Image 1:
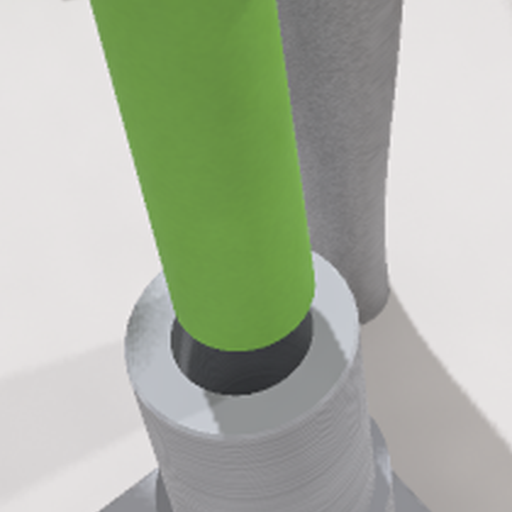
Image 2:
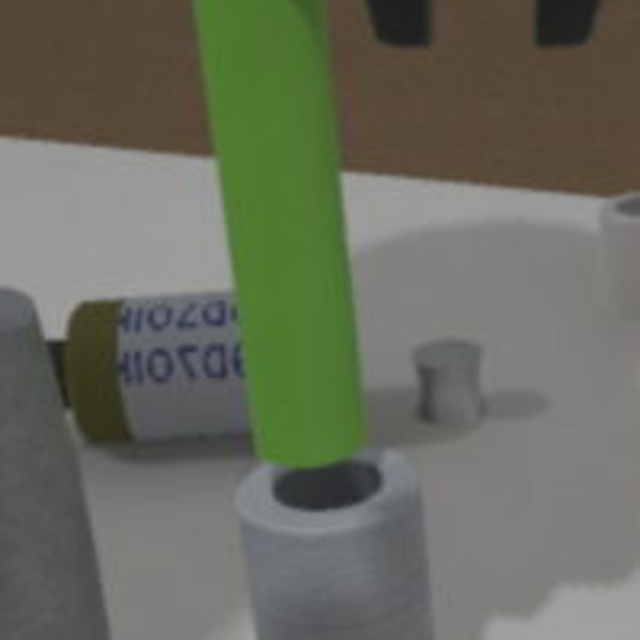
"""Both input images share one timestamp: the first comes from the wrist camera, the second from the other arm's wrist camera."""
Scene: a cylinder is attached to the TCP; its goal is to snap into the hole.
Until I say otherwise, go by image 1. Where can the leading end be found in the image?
(244, 288)
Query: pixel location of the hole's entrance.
(242, 331)
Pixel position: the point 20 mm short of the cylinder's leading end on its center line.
(221, 177)
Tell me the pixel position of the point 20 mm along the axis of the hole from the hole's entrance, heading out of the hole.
(219, 228)
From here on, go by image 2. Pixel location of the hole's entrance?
(328, 484)
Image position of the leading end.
(312, 442)
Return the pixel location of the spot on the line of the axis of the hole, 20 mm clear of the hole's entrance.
(311, 344)
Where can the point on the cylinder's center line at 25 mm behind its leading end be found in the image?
(290, 260)
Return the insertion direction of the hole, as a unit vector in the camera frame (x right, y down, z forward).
[0.06, 0.90, 0.42]
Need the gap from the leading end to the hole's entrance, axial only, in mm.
6.7
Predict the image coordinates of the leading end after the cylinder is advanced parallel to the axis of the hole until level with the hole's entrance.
(317, 487)
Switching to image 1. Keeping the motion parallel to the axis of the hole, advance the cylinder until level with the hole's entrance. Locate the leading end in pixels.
(250, 321)
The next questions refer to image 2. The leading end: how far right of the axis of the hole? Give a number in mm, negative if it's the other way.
-1.4
